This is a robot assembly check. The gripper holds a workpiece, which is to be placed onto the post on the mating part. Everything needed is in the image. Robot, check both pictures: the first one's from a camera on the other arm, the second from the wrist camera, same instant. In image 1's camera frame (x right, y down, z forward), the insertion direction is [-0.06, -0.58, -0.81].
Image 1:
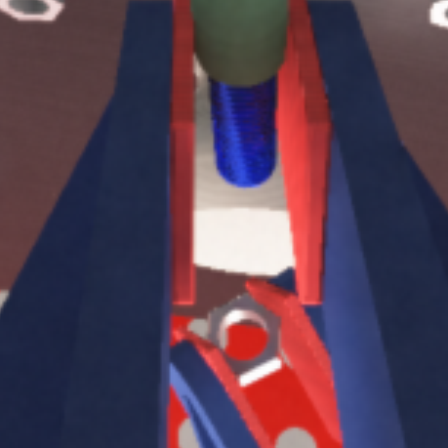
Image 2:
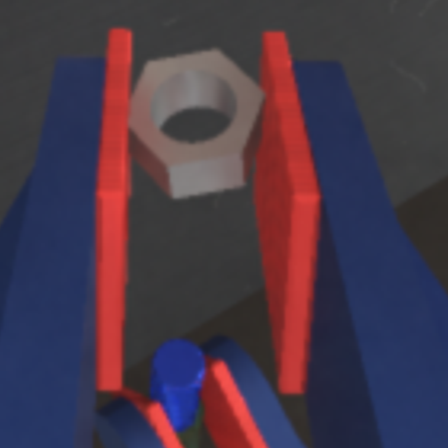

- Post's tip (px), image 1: (246, 162)
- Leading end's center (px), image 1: (243, 334)
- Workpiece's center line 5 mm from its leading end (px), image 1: (244, 341)
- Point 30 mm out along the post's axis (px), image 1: (250, 258)
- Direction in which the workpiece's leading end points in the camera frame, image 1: [-0.09, -0.46, -0.88]
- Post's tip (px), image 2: (178, 363)
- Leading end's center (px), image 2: (197, 141)
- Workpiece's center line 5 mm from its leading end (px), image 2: (194, 115)
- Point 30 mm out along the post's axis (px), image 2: (185, 295)
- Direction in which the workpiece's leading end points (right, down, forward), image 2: [0.10, 0.58, 0.81]
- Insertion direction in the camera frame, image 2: [0.00, 0.49, 0.87]
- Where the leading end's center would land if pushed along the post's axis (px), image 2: (178, 341)
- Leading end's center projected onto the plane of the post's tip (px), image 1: (230, 143)

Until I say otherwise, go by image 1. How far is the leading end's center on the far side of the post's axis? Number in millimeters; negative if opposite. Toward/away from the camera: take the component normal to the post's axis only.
3

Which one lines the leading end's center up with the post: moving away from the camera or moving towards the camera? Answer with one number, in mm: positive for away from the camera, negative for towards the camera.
-3

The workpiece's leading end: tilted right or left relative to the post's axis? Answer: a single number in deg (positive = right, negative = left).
-2

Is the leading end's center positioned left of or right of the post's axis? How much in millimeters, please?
2 mm left

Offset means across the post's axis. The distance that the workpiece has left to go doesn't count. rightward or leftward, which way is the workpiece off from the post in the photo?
leftward

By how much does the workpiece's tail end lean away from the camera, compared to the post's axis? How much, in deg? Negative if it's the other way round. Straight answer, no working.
8
